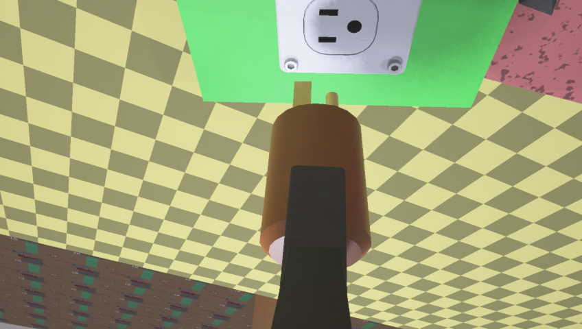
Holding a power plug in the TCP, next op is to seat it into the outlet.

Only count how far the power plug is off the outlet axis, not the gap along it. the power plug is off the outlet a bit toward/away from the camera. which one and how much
away, 7.7 mm

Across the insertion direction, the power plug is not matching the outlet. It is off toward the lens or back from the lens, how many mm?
Back from the lens, 7.7 mm.

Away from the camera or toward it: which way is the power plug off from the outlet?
away

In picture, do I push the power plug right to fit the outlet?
Yes

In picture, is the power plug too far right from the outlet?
No

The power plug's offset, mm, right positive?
-9.1 mm
